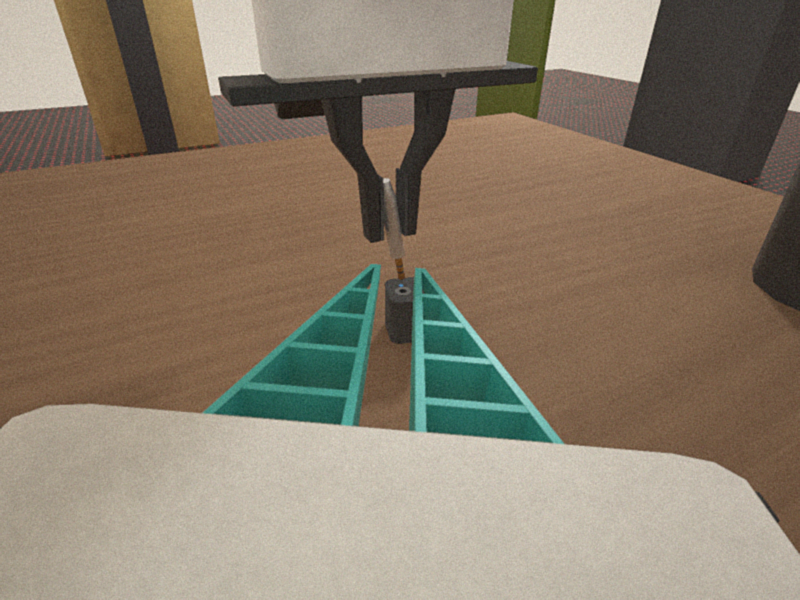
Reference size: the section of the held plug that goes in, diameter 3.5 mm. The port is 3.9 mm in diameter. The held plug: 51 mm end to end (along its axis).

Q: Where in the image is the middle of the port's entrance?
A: (402, 291)
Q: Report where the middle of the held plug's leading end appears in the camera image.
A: (401, 278)
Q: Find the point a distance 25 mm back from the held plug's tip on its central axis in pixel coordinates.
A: (393, 234)
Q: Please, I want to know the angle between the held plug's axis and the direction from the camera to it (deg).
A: 55
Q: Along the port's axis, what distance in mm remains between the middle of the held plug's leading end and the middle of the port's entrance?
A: 6.5 mm
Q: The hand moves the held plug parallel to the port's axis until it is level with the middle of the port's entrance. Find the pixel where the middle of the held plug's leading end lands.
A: (401, 289)
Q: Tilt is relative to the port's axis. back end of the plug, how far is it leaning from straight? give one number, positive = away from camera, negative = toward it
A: -5°
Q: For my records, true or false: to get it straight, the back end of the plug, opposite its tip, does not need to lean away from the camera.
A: False
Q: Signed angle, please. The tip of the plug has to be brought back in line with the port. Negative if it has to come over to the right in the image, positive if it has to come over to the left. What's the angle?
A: 9°
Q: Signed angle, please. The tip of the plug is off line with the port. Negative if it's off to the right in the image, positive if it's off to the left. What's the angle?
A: -9°
